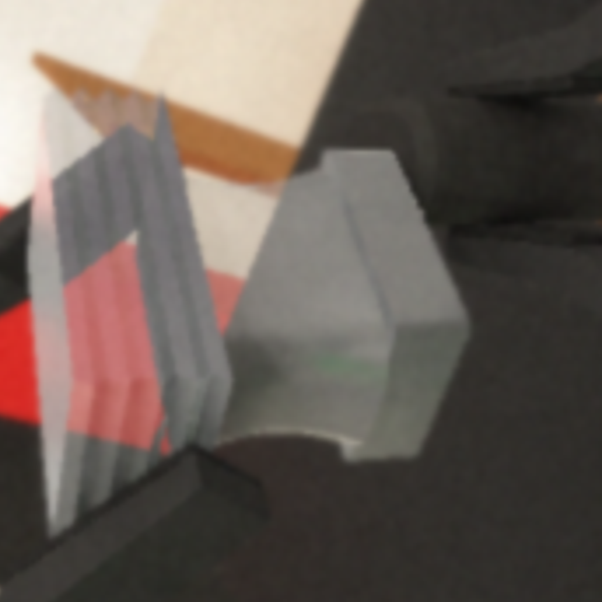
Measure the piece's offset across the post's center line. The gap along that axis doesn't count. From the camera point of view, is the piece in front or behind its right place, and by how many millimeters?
In front, 13.3 mm
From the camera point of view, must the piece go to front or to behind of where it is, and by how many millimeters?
To behind, 13.3 mm
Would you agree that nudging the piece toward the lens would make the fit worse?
Yes
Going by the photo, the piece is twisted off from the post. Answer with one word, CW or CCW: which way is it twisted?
CW
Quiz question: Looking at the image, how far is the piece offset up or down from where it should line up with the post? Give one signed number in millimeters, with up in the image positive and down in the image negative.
-19.1 mm
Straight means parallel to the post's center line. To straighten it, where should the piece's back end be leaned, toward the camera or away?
It should be leaned toward the camera.
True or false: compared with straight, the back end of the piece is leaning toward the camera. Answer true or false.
false
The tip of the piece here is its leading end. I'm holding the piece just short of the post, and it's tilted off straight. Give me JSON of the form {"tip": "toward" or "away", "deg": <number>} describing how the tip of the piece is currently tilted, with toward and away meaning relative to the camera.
{"tip": "toward", "deg": 7}
